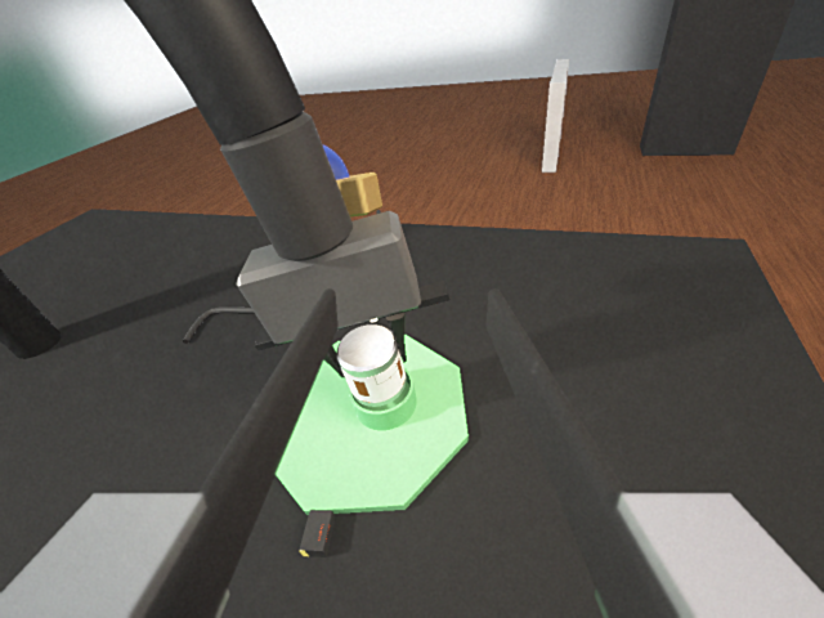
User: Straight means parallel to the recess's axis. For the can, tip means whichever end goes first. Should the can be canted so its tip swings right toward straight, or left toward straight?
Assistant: Left
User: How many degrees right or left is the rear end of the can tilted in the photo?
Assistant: 2° left.
